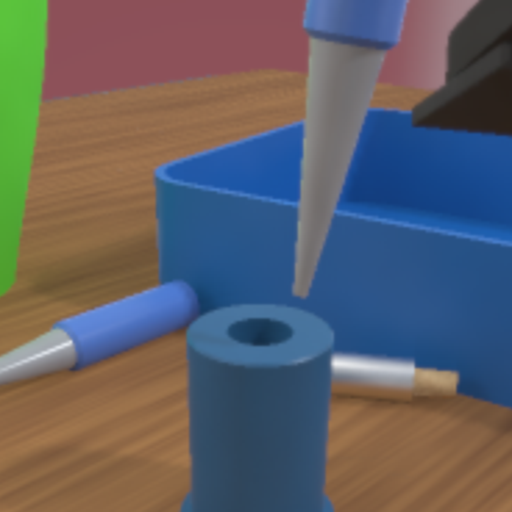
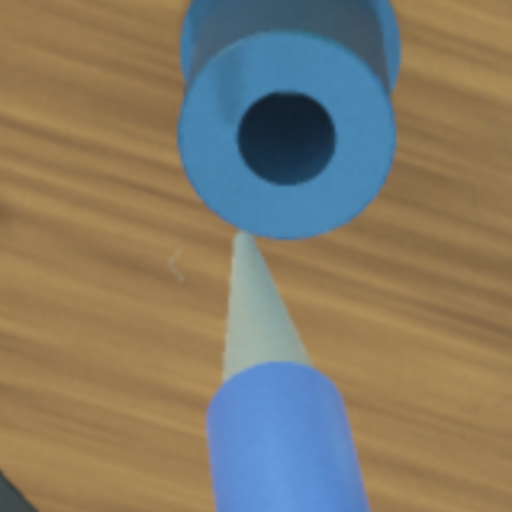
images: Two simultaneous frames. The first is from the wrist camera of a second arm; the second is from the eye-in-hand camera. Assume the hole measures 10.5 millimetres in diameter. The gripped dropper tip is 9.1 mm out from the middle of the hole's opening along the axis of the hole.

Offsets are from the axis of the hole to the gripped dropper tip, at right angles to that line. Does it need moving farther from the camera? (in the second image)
No.
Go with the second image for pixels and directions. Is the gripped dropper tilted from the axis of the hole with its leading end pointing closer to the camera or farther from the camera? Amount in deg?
closer, 6°
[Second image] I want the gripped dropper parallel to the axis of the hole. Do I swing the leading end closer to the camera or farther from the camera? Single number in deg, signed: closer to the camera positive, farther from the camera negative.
-6
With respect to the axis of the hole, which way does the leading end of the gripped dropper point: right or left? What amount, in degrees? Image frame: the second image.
left, 7°
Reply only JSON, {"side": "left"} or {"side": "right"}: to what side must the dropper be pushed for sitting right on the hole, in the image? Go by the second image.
{"side": "right"}
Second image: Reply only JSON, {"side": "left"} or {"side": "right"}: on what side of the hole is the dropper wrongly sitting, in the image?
{"side": "left"}
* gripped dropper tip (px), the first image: (300, 294)
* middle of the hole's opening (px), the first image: (260, 331)
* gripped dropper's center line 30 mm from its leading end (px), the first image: (342, 74)
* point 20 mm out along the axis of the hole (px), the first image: (262, 205)
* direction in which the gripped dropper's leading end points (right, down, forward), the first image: [-0.15, 0.89, 0.42]
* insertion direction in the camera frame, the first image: [0.00, 0.88, 0.48]
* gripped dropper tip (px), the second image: (243, 239)
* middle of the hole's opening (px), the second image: (286, 138)
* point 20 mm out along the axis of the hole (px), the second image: (284, 202)
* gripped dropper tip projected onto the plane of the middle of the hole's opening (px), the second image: (246, 209)
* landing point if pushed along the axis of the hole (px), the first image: (297, 351)
